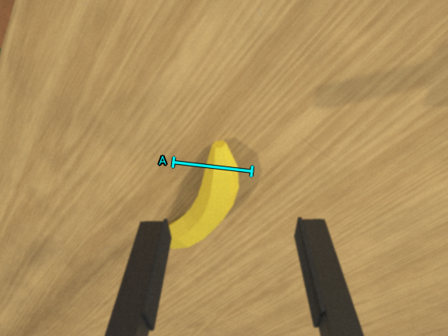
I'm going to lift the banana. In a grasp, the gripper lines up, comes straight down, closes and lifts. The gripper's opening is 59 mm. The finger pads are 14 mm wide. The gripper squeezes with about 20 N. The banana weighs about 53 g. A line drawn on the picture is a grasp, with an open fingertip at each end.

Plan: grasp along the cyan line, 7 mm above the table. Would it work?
Yes.
